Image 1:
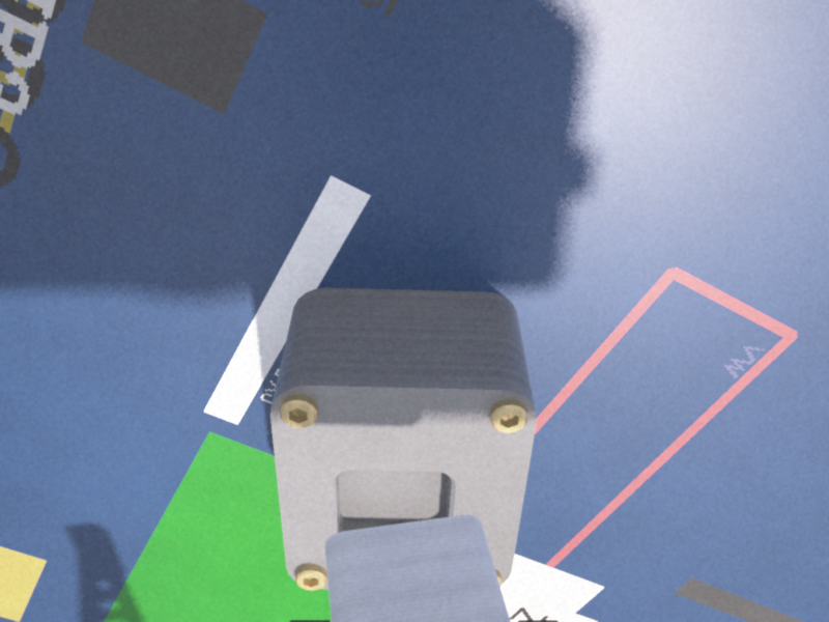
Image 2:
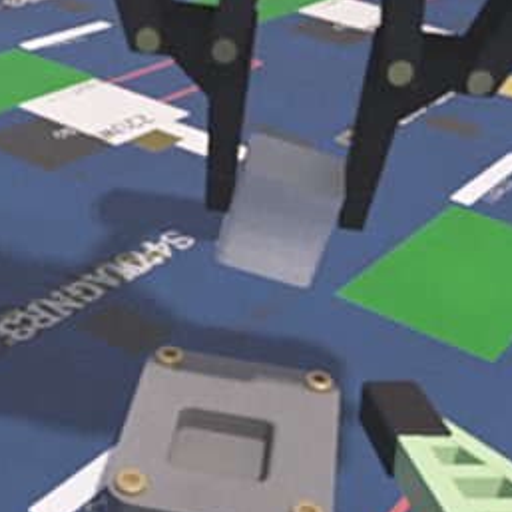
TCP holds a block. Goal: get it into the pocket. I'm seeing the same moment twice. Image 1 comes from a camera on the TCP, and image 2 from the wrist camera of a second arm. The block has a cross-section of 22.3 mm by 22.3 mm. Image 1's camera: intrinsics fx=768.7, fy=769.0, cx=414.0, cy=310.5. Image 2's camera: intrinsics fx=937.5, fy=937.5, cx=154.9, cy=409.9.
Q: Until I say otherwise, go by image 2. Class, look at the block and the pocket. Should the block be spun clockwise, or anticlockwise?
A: clockwise
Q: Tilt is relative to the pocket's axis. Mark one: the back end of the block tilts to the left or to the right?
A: right
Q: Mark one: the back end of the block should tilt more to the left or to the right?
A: left
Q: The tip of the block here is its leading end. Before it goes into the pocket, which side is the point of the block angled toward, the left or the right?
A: It's angled toward the left.
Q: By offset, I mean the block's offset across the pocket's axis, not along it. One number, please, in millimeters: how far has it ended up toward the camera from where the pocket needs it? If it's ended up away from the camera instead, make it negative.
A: -28.4 mm
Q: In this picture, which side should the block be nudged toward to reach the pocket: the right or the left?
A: It should be nudged toward the left.
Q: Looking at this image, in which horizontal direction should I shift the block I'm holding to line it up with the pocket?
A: To the left.
